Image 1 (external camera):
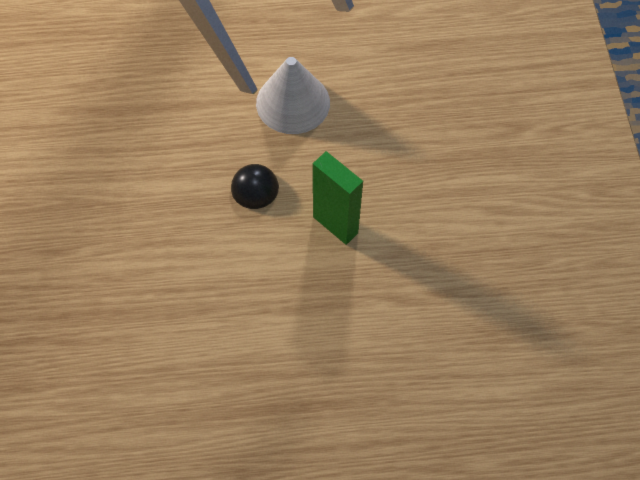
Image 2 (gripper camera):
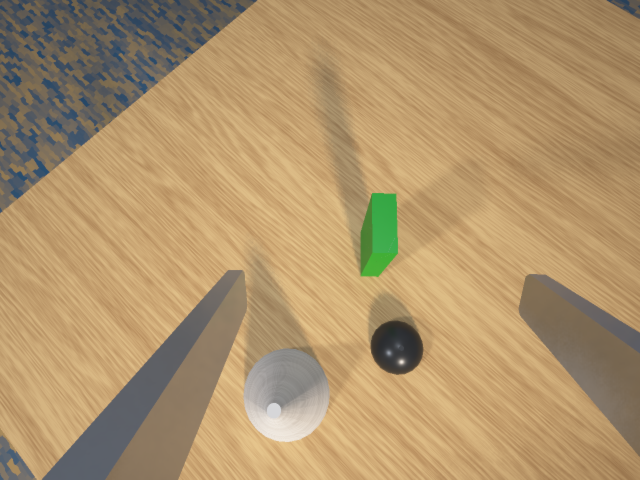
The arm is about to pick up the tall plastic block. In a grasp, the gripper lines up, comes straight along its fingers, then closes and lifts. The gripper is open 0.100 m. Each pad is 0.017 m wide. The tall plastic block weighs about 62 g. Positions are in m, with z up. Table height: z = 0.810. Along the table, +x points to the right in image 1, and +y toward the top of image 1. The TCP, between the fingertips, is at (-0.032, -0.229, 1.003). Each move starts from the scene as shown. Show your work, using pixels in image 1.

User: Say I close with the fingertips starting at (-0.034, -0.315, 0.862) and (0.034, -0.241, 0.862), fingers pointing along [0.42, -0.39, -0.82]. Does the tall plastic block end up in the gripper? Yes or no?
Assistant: Open fingertips: (299, 234) and (374, 160)
Their height above the table: 0.052 m
Way in: clear.
The fingers overlap it by 0.047 m from their tips.
Width at the pads: 0.017 m
Once gripped, the pads press on it head-on.
Weight: about 62 g
Center of mass: (336, 200)
The pads can hold that.
Answer: Yes

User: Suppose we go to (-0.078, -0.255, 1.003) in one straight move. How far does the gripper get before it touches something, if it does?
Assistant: Path of the gripper's tip: (299, 49) to (236, 77)
Height above the table: 0.193 m to 0.193 m
Nothing is in the way.
Answer: All the way

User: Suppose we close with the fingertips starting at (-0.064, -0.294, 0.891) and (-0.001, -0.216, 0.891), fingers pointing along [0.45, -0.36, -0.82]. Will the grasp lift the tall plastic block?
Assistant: Open fingertips: (262, 196) and (336, 118)
Their height above the table: 0.081 m
Way in: clear.
Between the pads: nothing. They close 0.015 m to the side of it.
Answer: No.

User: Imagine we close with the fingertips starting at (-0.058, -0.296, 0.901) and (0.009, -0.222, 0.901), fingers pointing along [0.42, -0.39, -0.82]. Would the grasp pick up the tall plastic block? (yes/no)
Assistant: Open fingertips: (268, 192) and (348, 118)
Their height above the table: 0.091 m
Way in: clear.
Between the pads: nothing. They close 0.007 m short of it.
Answer: no

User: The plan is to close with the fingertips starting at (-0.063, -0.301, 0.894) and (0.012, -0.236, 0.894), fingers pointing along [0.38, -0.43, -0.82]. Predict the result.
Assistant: Open fingertips: (262, 202) and (352, 135)
Their height above the table: 0.084 m
Way in: clear.
The fingers overlap it by 0.005 m from their tips.
They meet a corner or a slope.
That's too steep for friction to hold.
Answer: It slips out as the fingers close.

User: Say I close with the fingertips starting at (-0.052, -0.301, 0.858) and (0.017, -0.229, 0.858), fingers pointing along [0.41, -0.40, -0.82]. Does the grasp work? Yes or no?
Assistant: Open fingertips: (277, 221) and (356, 151)
Their height above the table: 0.048 m
Way in: clear.
The fingers overlap it by 0.009 m from their tips.
Width at the pads: 0.016 m
Once gripped, the pads press on it head-on.
Weight: about 62 g
Center of mass: (336, 200)
The pads can hold that.
Answer: Yes
